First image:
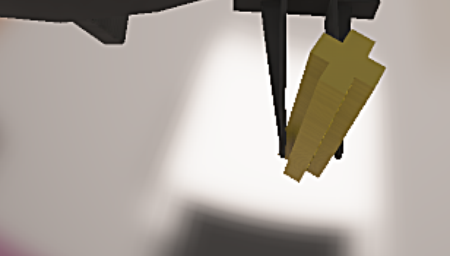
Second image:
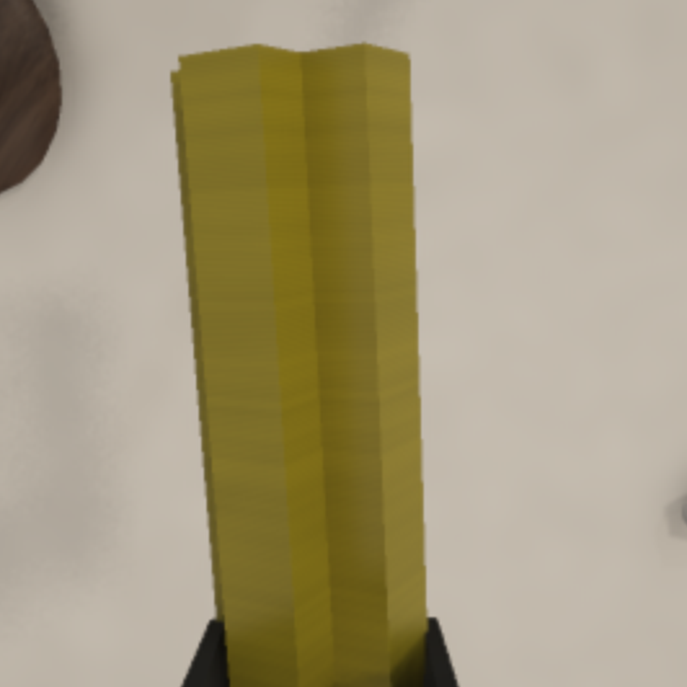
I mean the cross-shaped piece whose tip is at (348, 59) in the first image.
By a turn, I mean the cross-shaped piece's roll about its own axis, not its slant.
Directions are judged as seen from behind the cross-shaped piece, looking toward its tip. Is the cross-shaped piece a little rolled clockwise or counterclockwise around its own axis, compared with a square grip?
Counterclockwise
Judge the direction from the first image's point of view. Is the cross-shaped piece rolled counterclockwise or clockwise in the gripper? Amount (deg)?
Clockwise, 31°
